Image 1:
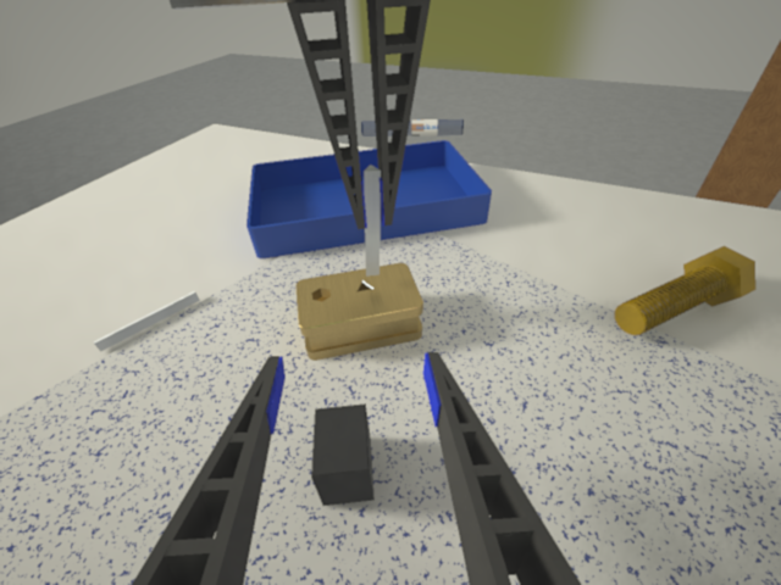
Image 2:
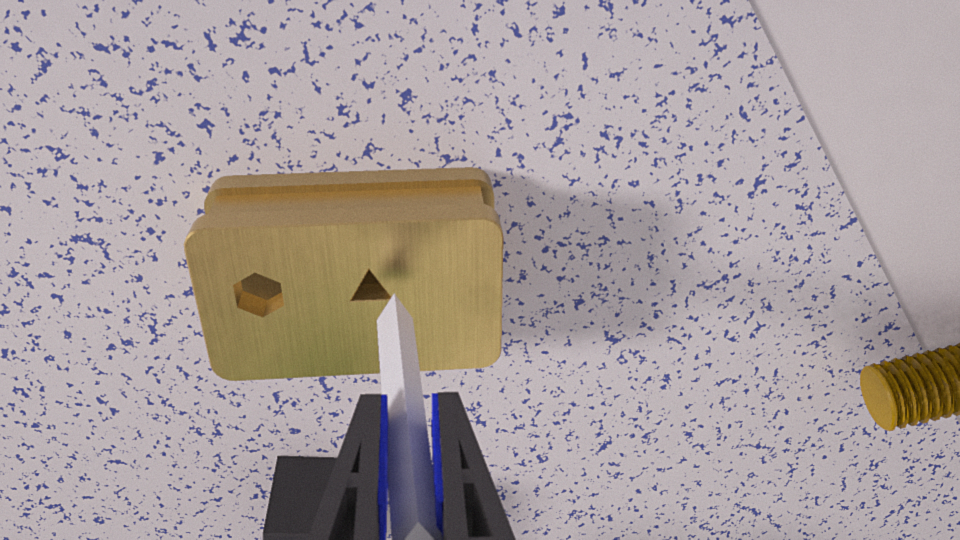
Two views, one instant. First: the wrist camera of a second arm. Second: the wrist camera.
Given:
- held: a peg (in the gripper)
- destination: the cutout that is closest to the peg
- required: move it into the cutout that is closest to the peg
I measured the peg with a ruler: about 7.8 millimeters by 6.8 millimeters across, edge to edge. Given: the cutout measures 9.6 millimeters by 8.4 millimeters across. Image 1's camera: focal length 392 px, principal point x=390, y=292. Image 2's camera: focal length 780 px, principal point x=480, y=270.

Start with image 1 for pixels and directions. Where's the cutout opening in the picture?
x=363, y=287

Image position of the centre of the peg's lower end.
x=372, y=273

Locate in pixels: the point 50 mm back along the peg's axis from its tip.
x=371, y=193

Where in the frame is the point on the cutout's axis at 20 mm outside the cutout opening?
x=361, y=260

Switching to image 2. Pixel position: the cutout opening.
x=370, y=290

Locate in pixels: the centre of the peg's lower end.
x=394, y=310

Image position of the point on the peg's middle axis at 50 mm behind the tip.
x=411, y=479

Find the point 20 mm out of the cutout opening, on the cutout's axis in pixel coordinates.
x=367, y=342

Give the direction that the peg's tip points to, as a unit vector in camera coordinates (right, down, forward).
[-0.15, -0.51, 0.85]

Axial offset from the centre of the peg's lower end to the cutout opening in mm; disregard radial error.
9.3 mm

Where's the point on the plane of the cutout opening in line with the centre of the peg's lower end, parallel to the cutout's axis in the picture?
x=395, y=288

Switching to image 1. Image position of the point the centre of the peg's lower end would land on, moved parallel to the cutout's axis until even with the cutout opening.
x=373, y=285

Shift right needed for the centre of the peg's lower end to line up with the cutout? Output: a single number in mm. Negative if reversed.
-5.5

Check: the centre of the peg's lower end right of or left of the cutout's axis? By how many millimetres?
right, 5.5 mm

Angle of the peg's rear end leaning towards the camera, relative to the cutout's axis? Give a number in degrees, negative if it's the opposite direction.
0

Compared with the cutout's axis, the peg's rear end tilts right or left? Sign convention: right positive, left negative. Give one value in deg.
4

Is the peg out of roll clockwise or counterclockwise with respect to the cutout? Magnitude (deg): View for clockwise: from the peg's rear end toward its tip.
clockwise, 2°

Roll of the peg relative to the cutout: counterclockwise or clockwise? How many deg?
clockwise, 2°

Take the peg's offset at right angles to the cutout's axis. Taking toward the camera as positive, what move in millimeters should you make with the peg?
1.0 mm
